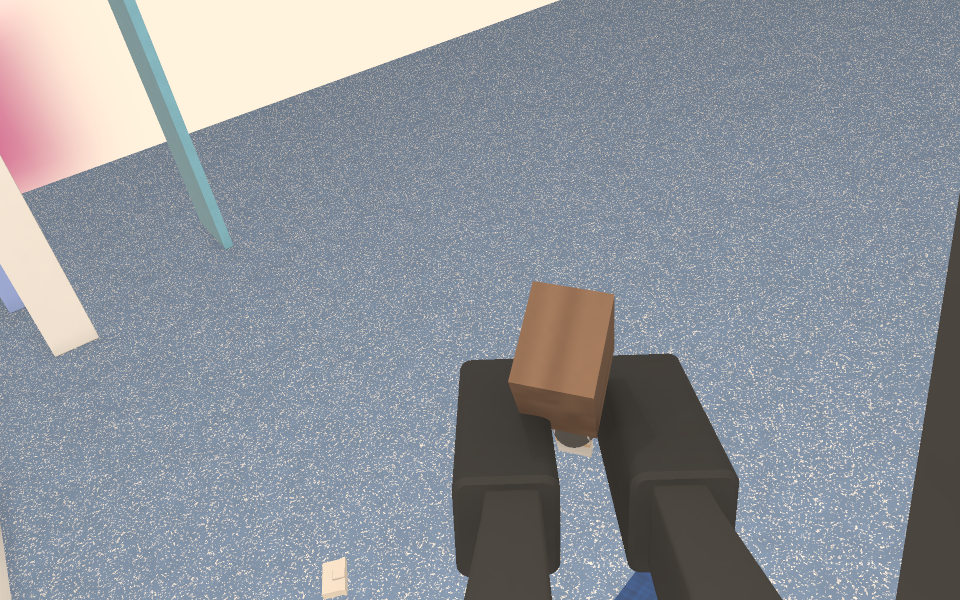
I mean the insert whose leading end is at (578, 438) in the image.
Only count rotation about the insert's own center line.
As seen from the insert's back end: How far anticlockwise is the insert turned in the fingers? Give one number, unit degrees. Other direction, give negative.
-15.5
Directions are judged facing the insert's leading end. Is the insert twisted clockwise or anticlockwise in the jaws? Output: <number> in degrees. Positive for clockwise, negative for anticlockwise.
-15.5
